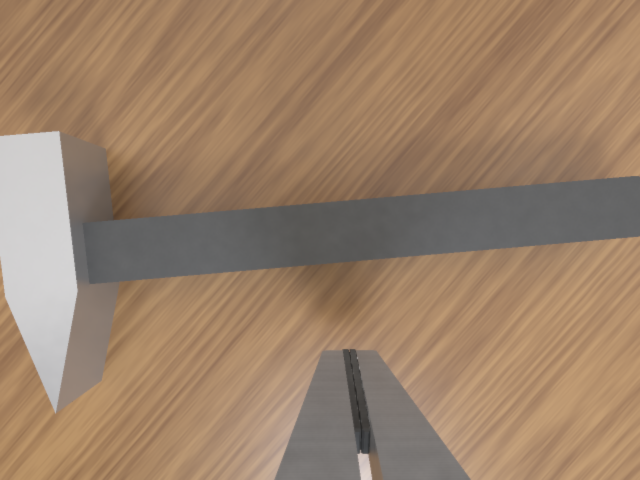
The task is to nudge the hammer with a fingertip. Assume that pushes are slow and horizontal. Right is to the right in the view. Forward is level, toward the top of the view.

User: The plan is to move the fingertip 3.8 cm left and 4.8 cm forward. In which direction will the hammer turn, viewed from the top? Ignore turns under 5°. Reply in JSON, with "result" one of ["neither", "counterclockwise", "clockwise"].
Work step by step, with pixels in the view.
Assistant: The push goes from (348, 357) to (227, 204).
In the view, it goes mostly up.
The center of mass is at (101, 244).
The push's line passes right of the center of mass.
Pushing up, right of the center of mass, turns it counterclockwise.
Answer: {"result": "counterclockwise"}

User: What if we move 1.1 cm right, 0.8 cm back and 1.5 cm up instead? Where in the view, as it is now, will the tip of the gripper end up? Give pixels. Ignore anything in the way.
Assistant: (392, 410)
